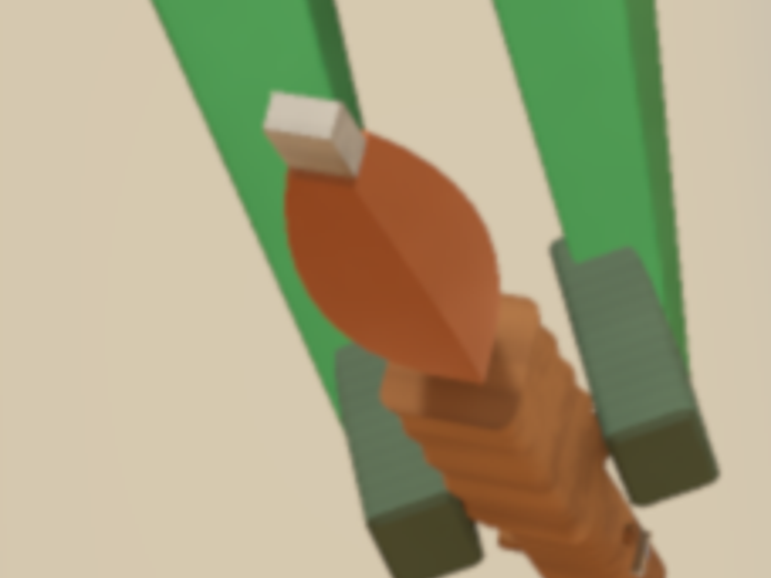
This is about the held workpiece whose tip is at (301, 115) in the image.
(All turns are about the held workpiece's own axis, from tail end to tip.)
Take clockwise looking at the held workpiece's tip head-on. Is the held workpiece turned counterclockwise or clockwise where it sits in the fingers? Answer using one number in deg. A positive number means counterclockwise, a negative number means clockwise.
-31
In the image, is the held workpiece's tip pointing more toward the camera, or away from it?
toward
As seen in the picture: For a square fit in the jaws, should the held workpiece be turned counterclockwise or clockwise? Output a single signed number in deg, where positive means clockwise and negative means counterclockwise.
-31
